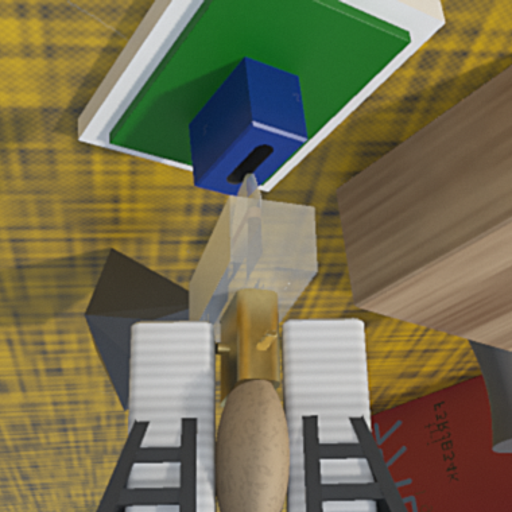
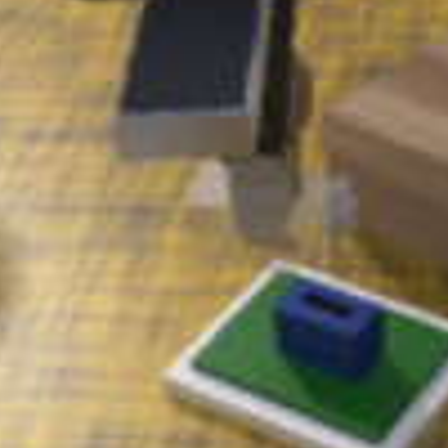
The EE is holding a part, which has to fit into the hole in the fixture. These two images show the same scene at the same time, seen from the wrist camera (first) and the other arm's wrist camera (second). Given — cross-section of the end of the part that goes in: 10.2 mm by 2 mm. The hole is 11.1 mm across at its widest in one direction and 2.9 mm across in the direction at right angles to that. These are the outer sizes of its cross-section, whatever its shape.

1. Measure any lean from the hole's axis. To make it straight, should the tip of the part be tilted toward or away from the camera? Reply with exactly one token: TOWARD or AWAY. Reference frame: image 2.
TOWARD

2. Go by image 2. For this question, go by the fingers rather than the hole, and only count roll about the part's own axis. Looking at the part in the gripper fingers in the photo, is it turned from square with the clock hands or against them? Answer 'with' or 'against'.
with

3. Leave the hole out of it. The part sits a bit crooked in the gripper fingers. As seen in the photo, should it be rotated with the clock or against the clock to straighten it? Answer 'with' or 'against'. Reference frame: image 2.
against

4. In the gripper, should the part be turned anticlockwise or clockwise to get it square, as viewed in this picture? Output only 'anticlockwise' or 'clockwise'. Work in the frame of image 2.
anticlockwise

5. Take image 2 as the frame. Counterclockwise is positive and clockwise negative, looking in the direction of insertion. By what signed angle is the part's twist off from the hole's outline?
+17°

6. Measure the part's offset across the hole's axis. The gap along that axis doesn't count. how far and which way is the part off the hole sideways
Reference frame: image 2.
9 mm left

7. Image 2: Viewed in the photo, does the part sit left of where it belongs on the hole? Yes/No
Yes
